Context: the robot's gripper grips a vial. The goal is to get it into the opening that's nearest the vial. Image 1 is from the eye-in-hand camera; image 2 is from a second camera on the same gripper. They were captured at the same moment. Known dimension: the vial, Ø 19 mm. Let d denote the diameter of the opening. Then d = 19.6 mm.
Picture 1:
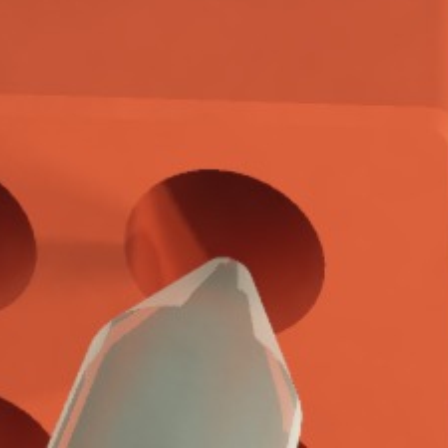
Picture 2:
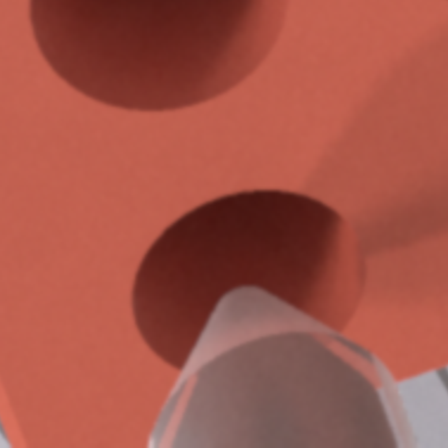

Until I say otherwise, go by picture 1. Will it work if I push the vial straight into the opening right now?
No. Tilt the vial's tail end 2.9° right and 2.9° to the near side, pivoting on its tip. Move the vial 0.9 mm left. Then push it straight in.

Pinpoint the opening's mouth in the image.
[222, 256]

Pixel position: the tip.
[227, 278]

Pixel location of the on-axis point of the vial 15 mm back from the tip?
[194, 380]

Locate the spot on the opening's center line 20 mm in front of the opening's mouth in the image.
[191, 386]

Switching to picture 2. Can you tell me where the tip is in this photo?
[244, 311]

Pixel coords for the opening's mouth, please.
[251, 287]

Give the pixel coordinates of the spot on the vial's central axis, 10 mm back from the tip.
[263, 383]

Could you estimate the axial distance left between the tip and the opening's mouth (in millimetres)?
3.2

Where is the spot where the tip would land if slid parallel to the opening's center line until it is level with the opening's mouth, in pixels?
[240, 288]

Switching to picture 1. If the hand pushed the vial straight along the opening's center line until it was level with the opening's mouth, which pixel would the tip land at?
[231, 259]
